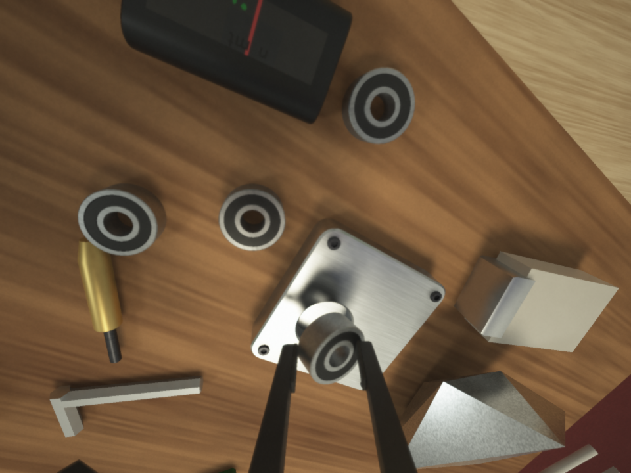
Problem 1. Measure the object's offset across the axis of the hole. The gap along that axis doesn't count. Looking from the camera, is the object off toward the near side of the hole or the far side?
Near side

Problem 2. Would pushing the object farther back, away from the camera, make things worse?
No

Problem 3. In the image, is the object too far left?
Yes

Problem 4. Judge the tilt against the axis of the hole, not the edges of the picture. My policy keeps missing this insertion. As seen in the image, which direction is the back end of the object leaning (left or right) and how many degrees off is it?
Right, 21 degrees

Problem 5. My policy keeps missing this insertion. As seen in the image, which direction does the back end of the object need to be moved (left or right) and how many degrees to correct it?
Left, 21 degrees

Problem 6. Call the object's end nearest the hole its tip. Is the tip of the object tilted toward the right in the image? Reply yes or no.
no
